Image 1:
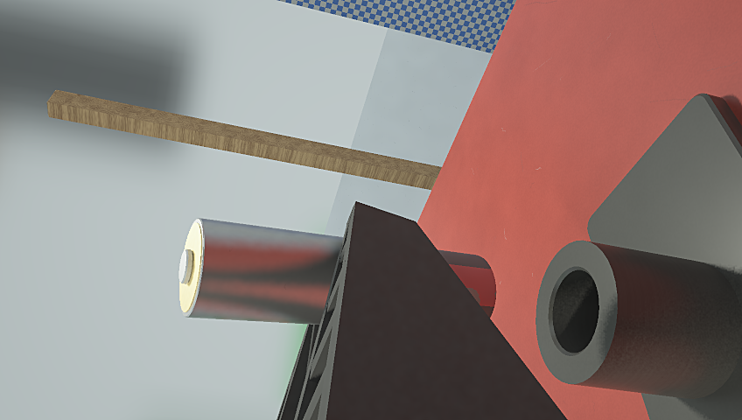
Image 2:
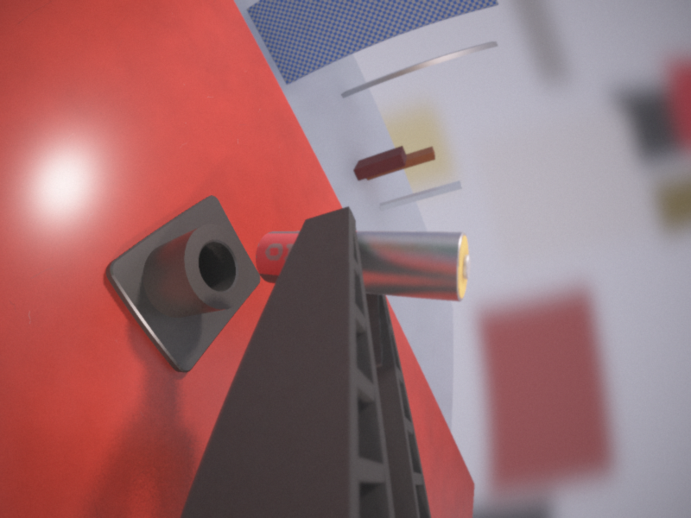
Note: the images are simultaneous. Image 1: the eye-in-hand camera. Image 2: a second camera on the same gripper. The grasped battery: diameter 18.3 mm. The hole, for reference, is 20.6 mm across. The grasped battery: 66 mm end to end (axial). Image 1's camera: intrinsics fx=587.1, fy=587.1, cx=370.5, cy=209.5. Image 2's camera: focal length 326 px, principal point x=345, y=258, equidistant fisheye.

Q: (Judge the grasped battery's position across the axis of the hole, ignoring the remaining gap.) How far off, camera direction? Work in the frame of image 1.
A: 3 mm too close to the camera.
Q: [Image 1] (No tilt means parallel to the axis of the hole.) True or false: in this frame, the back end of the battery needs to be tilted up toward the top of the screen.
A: True
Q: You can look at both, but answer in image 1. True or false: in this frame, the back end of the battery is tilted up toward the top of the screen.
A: False
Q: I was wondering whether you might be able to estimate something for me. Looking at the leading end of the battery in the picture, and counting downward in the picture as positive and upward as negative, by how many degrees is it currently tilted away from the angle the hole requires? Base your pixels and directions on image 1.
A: -2.7°
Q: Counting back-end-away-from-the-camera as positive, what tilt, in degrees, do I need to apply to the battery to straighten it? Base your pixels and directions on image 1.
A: 15.0 degrees
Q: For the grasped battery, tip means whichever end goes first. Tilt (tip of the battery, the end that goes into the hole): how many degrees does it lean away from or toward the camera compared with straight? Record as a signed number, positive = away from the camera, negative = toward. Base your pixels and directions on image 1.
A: 15.0°
